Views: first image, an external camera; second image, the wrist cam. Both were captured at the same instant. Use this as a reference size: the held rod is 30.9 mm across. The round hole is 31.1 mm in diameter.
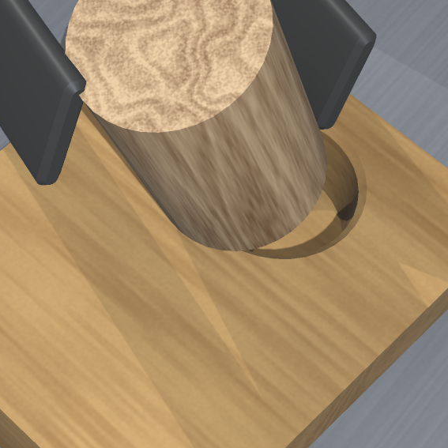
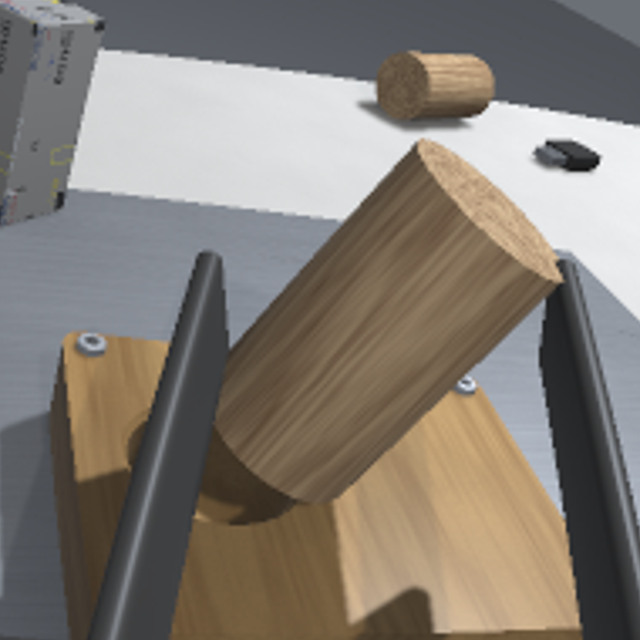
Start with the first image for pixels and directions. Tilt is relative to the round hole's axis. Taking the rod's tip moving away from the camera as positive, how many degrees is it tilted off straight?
15°

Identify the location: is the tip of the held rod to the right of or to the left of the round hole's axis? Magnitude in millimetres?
left, 6.9 mm

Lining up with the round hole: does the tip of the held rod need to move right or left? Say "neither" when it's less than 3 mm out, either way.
right

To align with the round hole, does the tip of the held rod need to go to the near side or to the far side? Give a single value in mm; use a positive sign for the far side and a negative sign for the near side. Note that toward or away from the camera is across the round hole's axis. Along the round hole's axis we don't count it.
5.9

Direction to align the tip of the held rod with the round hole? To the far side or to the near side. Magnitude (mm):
far side, 5.9 mm

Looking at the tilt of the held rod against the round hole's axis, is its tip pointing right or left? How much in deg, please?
right, 16 degrees

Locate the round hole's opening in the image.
x=276, y=180

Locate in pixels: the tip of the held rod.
x=240, y=169

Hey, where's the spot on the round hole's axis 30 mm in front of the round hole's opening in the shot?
x=303, y=83

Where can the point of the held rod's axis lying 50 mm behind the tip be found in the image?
x=172, y=44

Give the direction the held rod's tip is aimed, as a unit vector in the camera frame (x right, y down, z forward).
[0.32, 0.28, 0.90]

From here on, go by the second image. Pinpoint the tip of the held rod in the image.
x=277, y=431

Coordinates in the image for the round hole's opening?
x=214, y=459

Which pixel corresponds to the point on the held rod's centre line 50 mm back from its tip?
x=476, y=225

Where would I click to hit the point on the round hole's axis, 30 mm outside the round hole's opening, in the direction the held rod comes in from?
x=258, y=316

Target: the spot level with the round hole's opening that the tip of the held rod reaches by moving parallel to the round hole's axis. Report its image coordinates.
x=263, y=473

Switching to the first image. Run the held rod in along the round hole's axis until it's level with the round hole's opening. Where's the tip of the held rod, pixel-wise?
x=233, y=197
